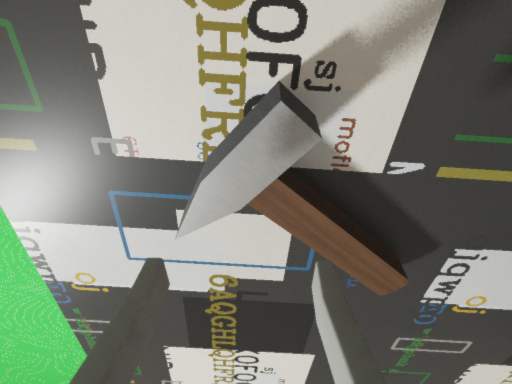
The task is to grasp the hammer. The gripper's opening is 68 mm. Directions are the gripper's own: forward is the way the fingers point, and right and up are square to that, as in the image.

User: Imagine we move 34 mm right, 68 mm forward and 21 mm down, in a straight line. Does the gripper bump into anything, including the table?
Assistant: Yes.

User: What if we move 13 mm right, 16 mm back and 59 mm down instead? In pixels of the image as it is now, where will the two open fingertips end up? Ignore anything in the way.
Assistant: (202, 366) and (329, 370)

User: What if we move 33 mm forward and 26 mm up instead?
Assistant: (174, 184) and (311, 186)
